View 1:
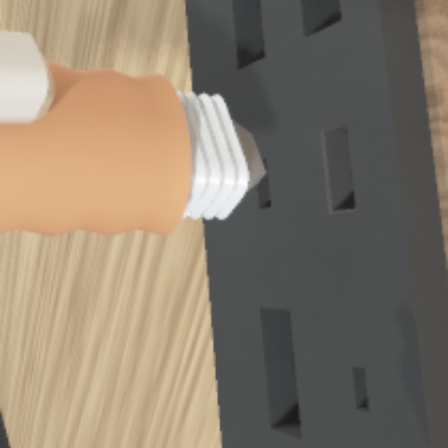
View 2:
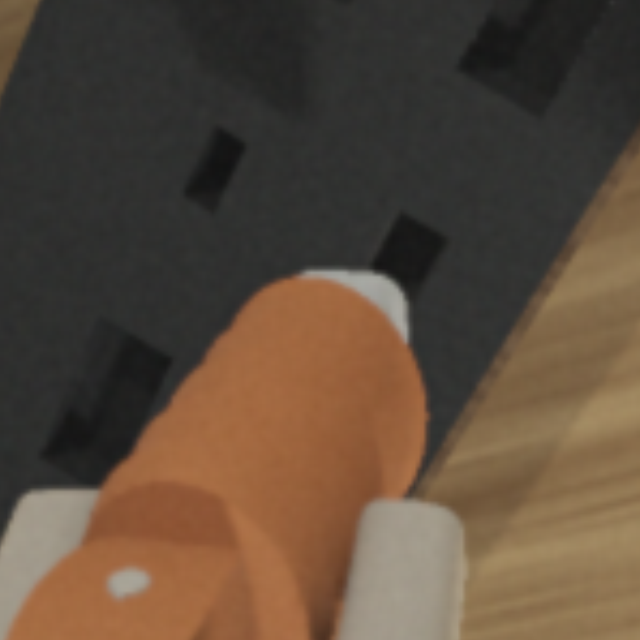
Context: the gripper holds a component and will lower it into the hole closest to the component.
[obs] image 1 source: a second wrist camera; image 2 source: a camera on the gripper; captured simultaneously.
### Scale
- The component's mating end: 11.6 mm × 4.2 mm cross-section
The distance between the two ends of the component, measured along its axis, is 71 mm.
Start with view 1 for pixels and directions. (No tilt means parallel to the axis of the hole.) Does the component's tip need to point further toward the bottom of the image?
No
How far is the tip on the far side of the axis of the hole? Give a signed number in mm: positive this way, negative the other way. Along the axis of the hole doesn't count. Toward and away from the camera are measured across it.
0
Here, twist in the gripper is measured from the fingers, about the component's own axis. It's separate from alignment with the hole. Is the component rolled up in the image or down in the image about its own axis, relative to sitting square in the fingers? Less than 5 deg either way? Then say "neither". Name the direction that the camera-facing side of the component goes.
neither
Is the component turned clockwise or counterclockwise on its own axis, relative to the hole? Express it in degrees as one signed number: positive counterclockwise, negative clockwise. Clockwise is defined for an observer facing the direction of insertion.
29.0
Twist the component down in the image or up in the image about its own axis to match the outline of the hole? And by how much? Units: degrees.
Down, 29.0 deg
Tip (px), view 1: (254, 158)
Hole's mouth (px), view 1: (337, 169)
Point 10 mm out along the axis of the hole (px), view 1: (286, 170)
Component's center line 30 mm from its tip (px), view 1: (54, 146)
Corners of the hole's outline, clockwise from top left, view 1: (321, 132), (344, 125), (353, 208), (330, 211)
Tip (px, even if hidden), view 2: (365, 334)
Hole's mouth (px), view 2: (394, 275)
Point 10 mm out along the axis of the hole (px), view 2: (368, 318)
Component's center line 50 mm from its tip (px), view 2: (189, 624)
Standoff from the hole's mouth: 16 mm
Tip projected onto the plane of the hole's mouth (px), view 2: (408, 263)
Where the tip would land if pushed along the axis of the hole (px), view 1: (338, 156)
